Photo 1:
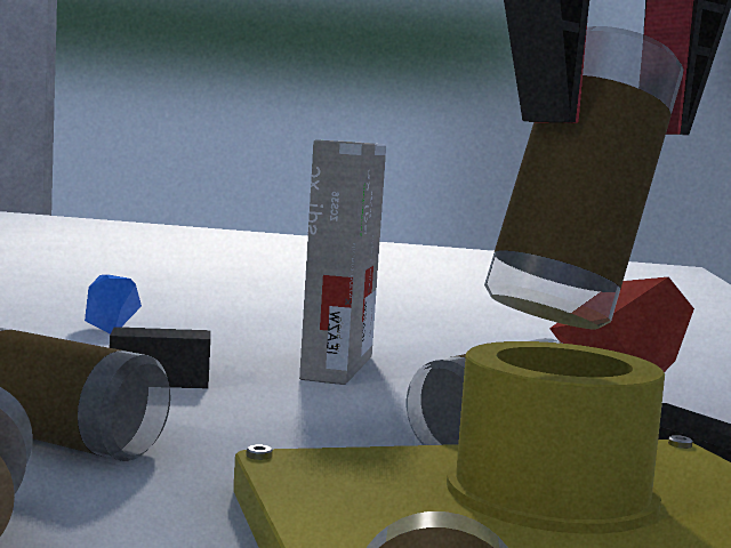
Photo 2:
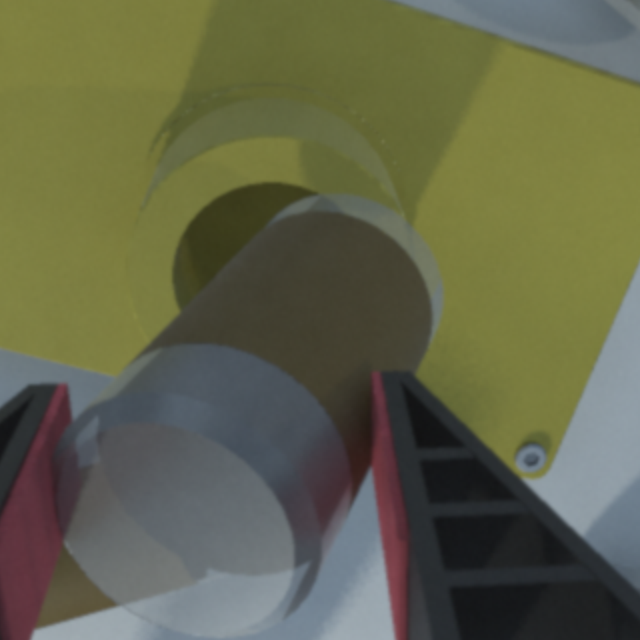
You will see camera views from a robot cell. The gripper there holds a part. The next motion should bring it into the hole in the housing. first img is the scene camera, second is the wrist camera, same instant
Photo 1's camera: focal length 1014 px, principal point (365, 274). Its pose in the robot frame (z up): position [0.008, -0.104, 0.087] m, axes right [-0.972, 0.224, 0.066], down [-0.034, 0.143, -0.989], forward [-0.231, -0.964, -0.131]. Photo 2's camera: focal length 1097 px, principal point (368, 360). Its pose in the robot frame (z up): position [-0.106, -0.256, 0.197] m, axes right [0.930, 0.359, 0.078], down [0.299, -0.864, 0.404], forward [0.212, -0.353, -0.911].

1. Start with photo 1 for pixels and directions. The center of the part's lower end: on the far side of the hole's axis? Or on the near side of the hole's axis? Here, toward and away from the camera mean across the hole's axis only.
Near side
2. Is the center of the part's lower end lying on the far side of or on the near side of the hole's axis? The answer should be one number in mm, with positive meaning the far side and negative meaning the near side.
-10
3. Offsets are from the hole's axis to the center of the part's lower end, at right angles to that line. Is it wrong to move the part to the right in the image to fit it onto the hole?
No
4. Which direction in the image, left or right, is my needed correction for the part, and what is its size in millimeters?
Right, 5 mm
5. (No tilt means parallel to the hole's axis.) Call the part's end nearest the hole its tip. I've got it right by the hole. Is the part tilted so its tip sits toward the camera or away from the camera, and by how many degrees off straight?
Tip toward the camera, 16.3°
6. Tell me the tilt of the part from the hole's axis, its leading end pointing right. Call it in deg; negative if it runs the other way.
-11.0
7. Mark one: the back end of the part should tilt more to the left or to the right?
left
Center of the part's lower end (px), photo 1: (544, 312)
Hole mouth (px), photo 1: (563, 361)
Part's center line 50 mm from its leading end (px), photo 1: (609, 94)
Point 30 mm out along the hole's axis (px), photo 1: (576, 227)
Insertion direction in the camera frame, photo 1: [-0.07, 0.99, 0.13]
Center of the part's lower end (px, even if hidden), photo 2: (348, 284)
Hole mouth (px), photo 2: (272, 279)
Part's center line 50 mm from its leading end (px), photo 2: (215, 474)
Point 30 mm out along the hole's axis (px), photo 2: (272, 359)
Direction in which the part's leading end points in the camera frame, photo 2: [0.26, -0.44, 0.86]
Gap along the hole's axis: 12 mm
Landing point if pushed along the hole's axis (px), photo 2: (343, 256)
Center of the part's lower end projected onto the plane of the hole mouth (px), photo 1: (539, 367)
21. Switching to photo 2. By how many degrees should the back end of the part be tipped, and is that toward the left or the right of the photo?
19.4°, toward the right.
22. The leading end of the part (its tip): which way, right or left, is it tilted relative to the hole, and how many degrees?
Right, 19.4°
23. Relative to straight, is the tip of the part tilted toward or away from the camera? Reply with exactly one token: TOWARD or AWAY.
TOWARD
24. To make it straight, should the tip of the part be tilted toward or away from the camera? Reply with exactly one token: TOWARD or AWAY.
AWAY
